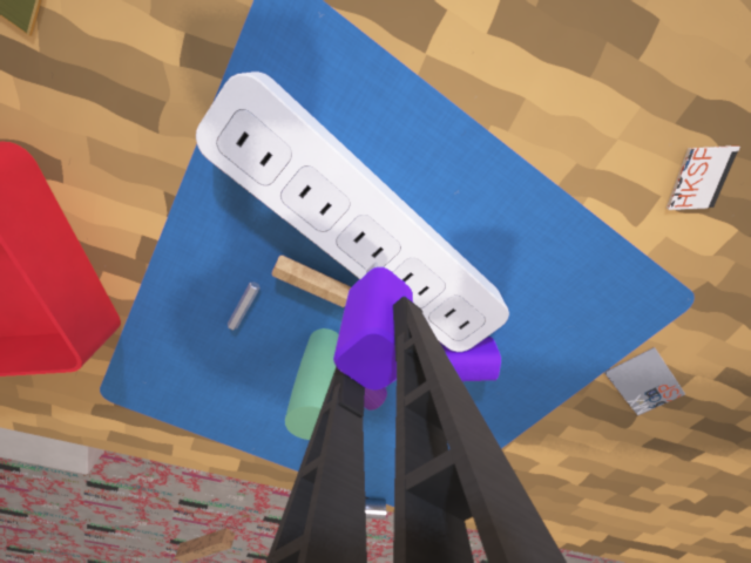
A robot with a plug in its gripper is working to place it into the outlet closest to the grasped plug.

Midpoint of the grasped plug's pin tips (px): (382, 274)
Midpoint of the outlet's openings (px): (368, 245)
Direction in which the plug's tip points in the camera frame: [0.06, -0.51, 0.86]
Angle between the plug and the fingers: 4°
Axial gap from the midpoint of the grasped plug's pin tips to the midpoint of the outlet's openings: 23.4 mm
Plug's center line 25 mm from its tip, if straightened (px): (382, 304)
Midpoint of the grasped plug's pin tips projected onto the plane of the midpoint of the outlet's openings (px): (381, 252)
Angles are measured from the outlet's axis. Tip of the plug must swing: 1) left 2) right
1
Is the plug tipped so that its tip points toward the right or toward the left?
Its tip points toward the right.
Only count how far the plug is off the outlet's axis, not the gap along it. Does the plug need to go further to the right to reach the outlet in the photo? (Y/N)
N
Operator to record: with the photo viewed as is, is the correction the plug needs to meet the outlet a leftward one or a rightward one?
Leftward
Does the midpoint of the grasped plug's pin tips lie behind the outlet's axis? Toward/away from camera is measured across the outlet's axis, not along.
Yes
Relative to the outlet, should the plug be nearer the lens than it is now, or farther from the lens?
Nearer
